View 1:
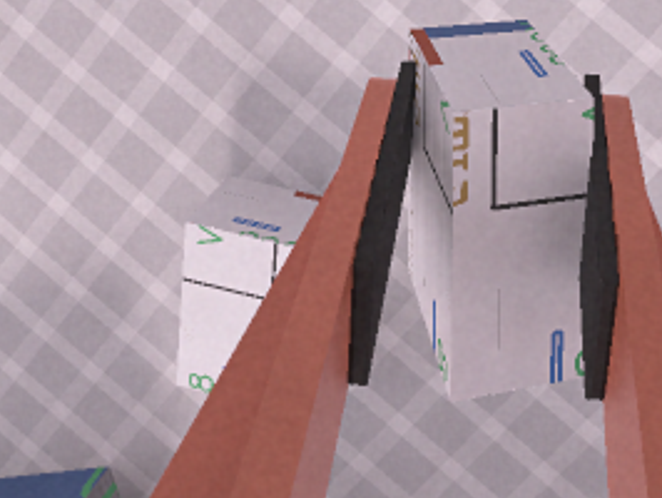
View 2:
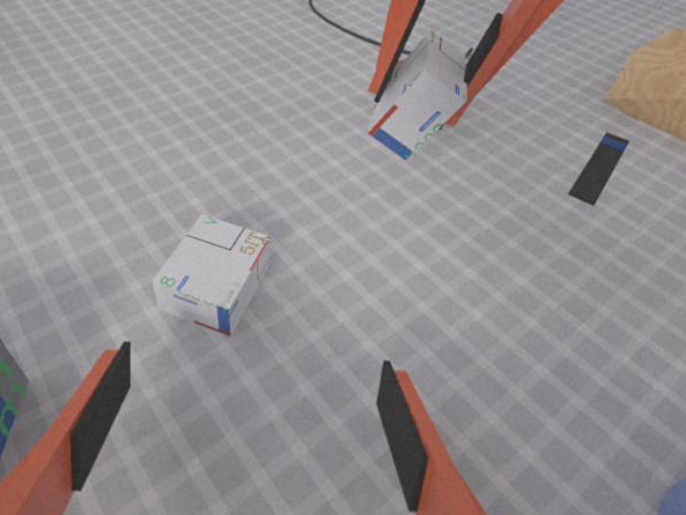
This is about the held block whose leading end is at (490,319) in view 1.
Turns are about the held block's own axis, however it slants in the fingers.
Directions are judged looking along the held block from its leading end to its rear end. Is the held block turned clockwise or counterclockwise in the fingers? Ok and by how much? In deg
Clockwise, 16°
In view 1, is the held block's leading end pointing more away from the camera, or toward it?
Away
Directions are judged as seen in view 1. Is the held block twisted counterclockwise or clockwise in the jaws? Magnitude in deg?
Counterclockwise, 16°
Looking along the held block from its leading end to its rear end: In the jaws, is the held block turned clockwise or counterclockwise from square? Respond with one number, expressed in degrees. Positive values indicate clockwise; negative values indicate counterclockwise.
16
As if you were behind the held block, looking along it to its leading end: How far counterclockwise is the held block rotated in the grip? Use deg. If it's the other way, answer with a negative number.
16
